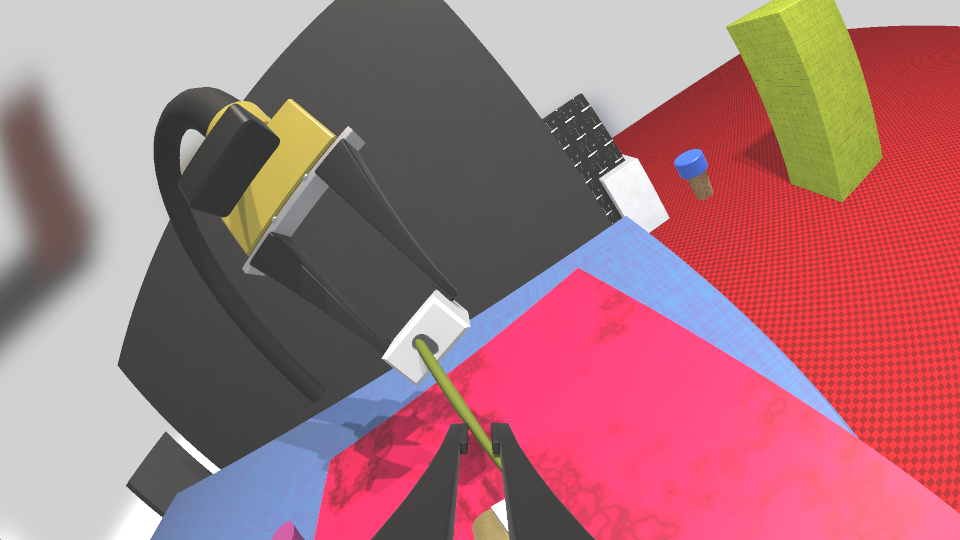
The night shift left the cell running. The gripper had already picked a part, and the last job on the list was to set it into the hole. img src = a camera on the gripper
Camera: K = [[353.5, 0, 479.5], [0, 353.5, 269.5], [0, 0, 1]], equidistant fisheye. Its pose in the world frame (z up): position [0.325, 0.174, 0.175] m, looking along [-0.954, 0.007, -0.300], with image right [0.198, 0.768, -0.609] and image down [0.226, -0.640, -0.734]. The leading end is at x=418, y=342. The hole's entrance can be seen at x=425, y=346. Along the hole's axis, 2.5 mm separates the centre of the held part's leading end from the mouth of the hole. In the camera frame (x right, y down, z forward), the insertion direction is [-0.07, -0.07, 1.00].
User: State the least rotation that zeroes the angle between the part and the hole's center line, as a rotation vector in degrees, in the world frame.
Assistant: [1, -34, -6]
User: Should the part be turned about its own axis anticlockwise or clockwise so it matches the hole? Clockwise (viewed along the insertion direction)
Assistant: Anticlockwise
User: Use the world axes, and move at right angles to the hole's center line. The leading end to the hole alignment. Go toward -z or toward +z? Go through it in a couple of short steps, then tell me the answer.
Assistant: Move to the right ≈ 3.5 mm, along [0.18, 0.51, -0.84]
Move away from the viewer ≈ 1.4 mm, along [0.11, -0.86, -0.50]
z: 3.5 × -0.84 + 1.4 × -0.5 = -3.6 mm
Answer: -z
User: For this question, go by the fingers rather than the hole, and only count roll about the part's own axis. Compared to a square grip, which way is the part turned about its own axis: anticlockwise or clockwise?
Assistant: Anticlockwise
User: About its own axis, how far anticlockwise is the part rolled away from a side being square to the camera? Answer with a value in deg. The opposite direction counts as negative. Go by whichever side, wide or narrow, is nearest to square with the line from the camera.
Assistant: -9
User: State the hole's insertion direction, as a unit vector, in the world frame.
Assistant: [-0.98, 0.00, -0.21]
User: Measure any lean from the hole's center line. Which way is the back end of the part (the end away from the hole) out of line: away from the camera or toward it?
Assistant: Away from the camera
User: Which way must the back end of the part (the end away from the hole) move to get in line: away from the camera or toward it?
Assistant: Toward it
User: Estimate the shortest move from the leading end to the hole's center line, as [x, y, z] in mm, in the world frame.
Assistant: [0.8, 0.6, -3.7]
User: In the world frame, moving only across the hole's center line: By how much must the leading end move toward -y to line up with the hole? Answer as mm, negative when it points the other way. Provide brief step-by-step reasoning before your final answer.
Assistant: Move to the right ≈ 3.5 mm, along [0.18, 0.51, -0.84]
Move away from the viewer ≈ 1.4 mm, along [0.11, -0.86, -0.50]
y: 3.5 × 0.51 + 1.4 × -0.86 = 0.6 mm
Answer: -0.6
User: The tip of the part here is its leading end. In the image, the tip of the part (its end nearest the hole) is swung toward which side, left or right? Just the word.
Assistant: left
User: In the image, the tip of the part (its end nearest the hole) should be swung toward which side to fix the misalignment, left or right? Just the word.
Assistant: right
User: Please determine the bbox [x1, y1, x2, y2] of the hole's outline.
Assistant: [411, 334, 438, 358]
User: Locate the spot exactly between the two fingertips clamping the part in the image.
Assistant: x=479, y=428
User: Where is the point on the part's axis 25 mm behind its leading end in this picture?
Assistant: x=440, y=376
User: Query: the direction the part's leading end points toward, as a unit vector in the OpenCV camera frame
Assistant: [-0.49, -0.42, 0.77]
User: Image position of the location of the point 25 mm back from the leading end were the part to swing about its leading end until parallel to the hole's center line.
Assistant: x=412, y=359
